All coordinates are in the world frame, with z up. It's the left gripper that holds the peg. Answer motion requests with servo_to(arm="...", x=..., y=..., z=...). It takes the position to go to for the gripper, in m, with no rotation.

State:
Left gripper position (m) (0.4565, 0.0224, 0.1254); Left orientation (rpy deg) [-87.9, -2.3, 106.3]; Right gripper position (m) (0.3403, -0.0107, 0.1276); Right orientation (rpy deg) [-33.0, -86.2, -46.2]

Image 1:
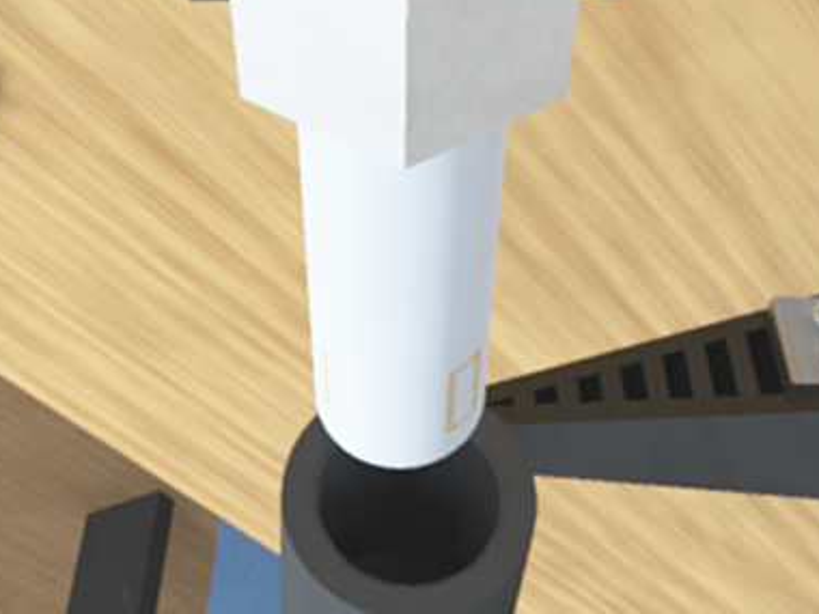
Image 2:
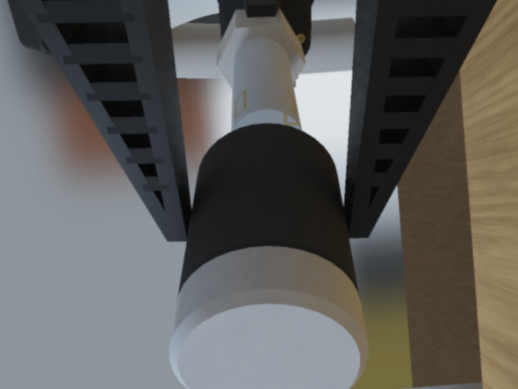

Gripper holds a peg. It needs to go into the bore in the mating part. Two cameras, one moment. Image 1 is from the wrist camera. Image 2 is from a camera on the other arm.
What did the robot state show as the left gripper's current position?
(0.4565, 0.0224, 0.1254)
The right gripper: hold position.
servo_to(arm="right", x=0.3403, y=-0.0107, z=0.1276)
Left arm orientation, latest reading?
[-87.9, -2.3, 106.3]
